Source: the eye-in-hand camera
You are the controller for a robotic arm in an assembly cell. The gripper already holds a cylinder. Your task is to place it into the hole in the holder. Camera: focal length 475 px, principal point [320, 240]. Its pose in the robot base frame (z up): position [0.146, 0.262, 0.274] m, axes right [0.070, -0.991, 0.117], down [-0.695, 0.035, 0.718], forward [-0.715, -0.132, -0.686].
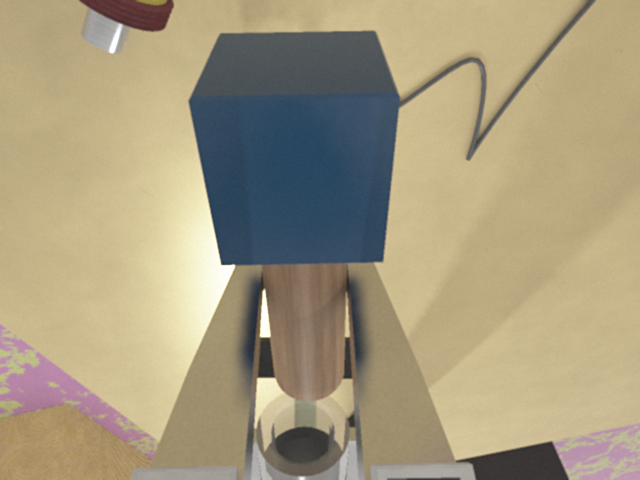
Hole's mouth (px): [303, 429]
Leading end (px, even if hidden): [309, 373]
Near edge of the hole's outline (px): [303, 460]
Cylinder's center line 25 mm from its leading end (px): [307, 317]
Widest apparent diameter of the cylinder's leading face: 57 px
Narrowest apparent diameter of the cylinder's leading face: 48 px
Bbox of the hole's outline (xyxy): [271, 401, 334, 460]
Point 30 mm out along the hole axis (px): [301, 372]
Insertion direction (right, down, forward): [-0.01, 0.79, 0.62]
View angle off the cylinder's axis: 34°
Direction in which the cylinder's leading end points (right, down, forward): [0.01, 0.77, 0.64]
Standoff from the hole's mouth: 26 mm
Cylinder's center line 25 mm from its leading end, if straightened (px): [309, 315]
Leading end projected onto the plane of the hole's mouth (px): [309, 420]

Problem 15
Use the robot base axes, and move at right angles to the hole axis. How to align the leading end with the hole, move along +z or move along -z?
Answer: +z

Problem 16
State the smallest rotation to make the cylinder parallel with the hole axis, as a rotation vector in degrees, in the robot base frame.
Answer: [0, 1, -1]

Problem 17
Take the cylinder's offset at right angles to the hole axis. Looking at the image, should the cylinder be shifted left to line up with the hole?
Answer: Yes

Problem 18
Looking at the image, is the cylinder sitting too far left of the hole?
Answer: No

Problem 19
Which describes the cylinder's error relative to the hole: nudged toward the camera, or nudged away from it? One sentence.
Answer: It's nudged away from the camera.

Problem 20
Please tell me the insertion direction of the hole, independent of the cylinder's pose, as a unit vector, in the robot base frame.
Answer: [-0.99, -0.04, 0.14]

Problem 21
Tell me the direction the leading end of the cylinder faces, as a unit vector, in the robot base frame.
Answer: [-0.99, -0.07, 0.11]

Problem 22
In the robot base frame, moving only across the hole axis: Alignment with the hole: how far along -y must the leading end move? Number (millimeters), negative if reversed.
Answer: -2

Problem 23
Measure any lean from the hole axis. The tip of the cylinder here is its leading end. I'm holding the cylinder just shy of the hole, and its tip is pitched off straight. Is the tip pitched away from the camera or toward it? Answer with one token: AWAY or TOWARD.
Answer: AWAY

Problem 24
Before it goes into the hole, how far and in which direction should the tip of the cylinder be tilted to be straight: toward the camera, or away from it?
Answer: 2° toward the camera

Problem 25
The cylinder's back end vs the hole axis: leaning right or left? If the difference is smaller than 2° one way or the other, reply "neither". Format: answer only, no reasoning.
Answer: neither

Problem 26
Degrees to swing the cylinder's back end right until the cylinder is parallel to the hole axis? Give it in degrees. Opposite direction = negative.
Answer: 1
